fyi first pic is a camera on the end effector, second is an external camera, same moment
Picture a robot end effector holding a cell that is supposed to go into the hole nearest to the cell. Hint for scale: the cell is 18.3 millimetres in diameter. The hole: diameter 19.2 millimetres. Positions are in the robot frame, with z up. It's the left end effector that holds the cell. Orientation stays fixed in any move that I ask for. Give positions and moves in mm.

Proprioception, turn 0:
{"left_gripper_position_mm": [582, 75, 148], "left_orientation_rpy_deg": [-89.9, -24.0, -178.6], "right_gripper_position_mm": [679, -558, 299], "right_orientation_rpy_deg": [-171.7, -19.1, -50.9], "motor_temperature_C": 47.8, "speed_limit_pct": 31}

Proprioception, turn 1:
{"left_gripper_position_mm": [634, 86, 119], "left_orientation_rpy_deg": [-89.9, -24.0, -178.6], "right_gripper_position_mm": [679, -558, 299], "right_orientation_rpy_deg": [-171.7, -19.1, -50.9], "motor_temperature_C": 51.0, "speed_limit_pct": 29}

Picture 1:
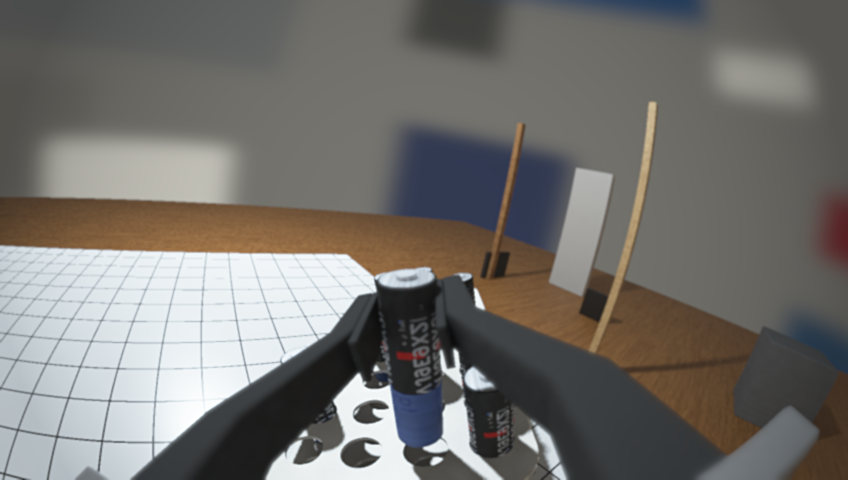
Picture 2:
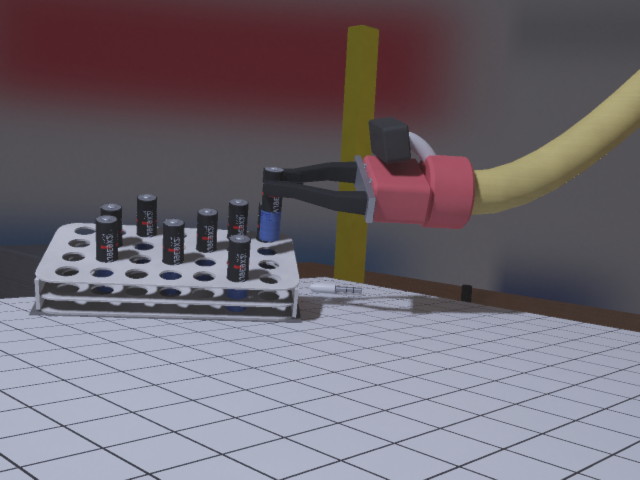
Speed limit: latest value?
29%

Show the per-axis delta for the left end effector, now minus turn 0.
[52, 11, -29]
